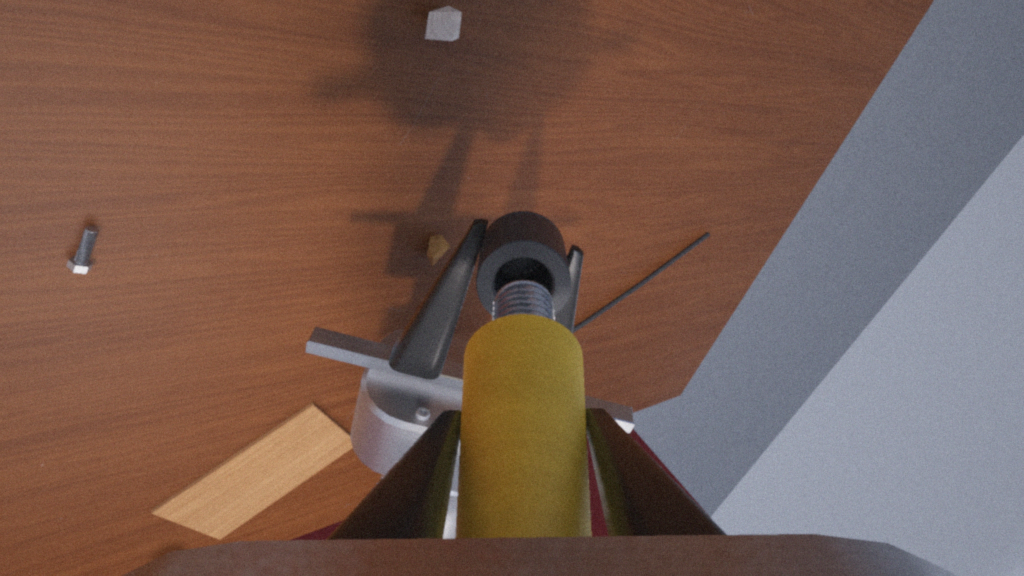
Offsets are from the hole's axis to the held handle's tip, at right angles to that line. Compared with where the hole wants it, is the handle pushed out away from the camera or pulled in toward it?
Pulled in

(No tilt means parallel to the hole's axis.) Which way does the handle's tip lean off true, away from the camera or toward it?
Toward
